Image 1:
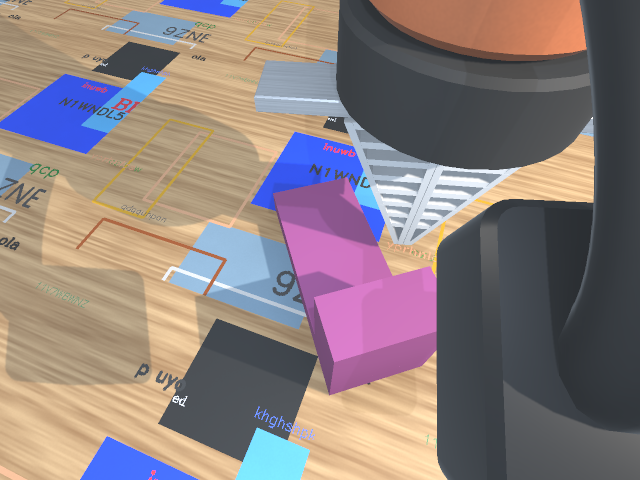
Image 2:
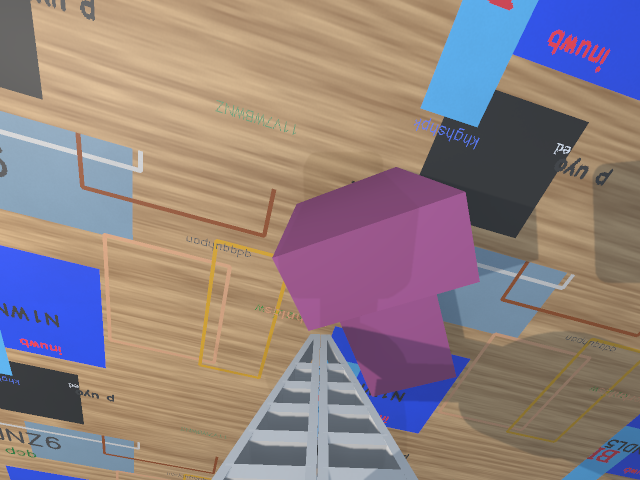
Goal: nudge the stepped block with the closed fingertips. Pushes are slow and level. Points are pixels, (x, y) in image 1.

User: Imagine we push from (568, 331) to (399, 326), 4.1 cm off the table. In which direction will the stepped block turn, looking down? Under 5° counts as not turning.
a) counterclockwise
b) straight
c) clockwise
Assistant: c
